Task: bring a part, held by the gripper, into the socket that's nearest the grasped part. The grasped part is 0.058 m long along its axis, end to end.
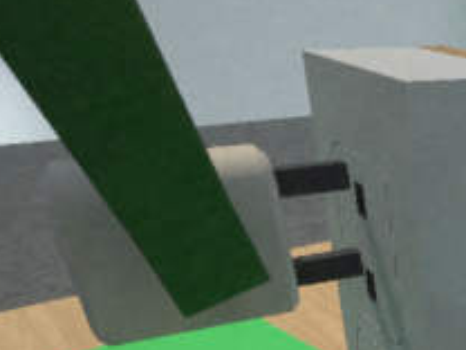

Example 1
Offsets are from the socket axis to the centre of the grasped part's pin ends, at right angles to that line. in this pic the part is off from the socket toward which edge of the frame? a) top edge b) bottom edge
a
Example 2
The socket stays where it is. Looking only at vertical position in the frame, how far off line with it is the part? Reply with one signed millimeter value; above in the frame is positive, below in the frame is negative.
+6.4 mm
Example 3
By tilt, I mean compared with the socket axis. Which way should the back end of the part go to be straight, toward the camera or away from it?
Toward the camera, by 7°.
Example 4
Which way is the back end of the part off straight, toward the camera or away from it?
Away from the camera, by 7°.
